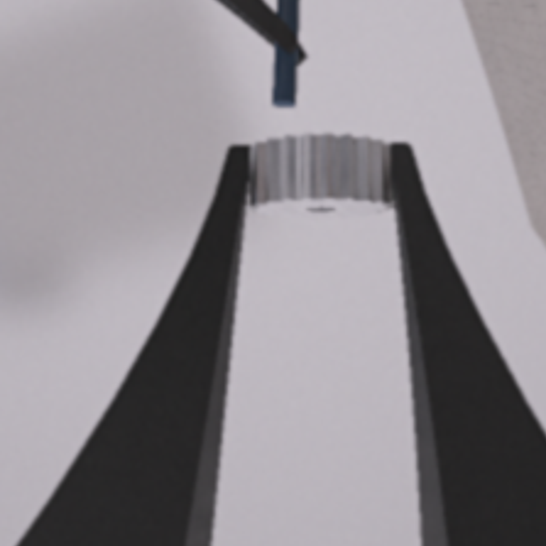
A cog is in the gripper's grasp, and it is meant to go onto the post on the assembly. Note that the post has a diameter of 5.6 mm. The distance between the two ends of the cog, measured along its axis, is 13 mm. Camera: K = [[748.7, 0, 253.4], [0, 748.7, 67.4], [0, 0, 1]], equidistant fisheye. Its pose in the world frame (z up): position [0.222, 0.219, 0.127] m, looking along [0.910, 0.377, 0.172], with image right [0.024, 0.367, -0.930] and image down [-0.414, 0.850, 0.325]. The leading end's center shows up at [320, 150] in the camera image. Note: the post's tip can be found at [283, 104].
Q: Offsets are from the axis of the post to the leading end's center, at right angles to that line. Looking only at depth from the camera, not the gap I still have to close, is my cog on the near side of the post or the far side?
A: It's on the near side.
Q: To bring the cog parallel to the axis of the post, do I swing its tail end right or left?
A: Left
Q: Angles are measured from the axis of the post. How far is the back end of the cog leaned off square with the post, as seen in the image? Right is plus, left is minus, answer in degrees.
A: 2.4°
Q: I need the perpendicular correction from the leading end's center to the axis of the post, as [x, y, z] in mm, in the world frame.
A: [4.0, 0.1, 8.9]
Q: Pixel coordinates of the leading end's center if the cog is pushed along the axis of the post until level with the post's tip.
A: [322, 99]
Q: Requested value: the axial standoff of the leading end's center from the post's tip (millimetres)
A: 11.2 mm
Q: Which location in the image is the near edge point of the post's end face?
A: [283, 101]
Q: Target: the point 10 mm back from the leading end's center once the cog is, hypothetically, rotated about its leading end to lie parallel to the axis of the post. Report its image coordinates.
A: [318, 196]
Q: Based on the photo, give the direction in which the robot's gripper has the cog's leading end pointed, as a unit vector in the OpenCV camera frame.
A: [0.02, -0.95, 0.32]
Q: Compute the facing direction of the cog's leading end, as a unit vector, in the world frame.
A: [0.69, -0.68, -0.27]
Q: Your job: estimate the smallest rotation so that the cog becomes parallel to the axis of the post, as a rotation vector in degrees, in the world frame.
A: [2, 2, 0]
